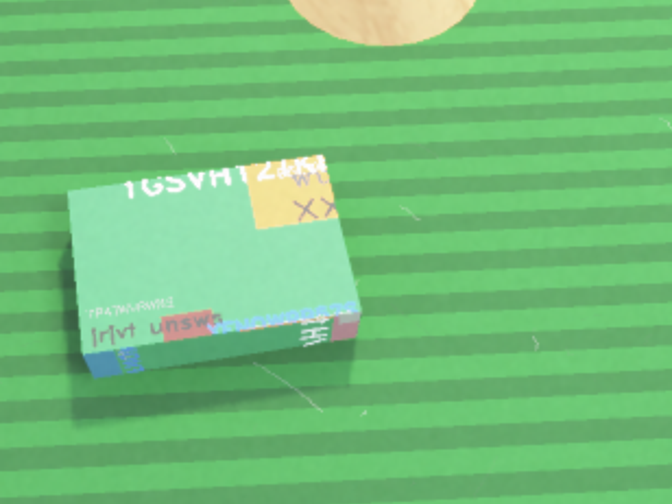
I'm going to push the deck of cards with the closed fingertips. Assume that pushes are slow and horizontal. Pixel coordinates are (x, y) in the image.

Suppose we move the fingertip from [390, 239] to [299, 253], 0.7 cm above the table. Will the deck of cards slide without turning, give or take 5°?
Yes.

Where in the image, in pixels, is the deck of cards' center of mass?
[211, 263]

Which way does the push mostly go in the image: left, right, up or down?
left
